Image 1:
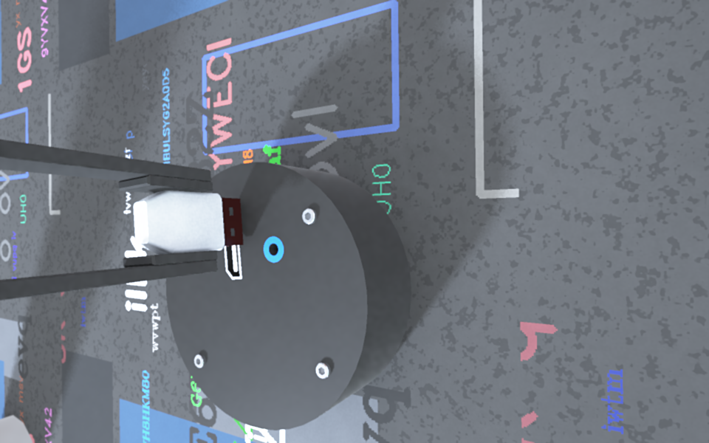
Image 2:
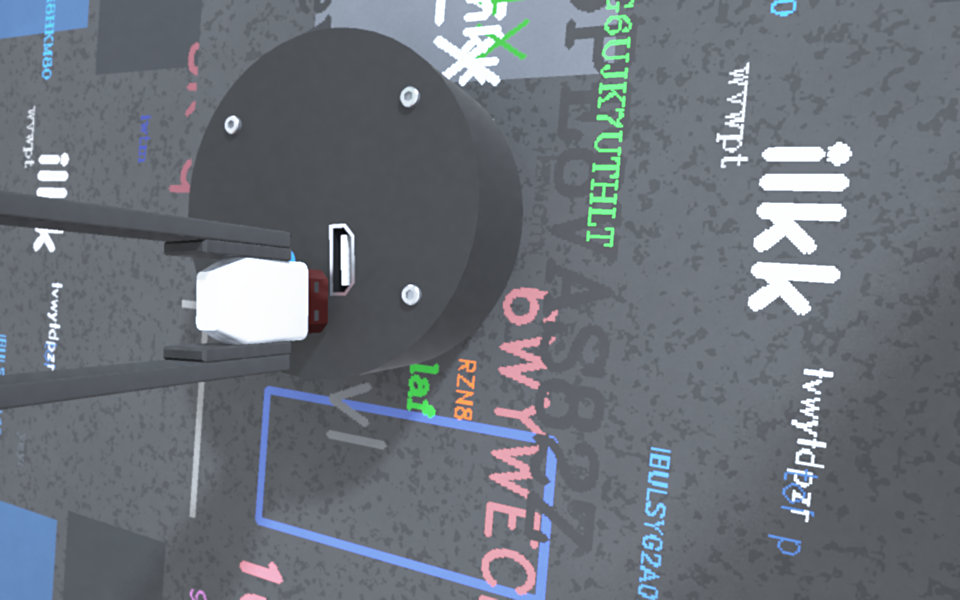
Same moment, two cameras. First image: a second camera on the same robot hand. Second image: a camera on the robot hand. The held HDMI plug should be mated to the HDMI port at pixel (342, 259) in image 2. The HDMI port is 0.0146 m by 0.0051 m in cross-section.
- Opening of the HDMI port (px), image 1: [232, 253]
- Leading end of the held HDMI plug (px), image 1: [237, 222]
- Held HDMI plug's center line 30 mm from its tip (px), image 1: [147, 222]
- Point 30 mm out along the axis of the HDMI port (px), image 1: [144, 261]
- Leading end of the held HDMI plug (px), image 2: [320, 301]
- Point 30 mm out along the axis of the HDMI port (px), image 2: [242, 248]
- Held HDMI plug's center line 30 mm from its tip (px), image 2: [214, 300]
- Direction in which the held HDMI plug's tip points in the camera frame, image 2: [0.38, 0.01, 0.92]
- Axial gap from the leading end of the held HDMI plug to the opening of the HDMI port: 2 mm
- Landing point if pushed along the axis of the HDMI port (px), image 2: [324, 301]
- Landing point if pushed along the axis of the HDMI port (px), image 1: [241, 222]

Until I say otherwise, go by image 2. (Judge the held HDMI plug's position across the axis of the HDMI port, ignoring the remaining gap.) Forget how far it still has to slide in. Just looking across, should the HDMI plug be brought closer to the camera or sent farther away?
closer

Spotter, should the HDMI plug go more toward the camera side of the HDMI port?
Yes
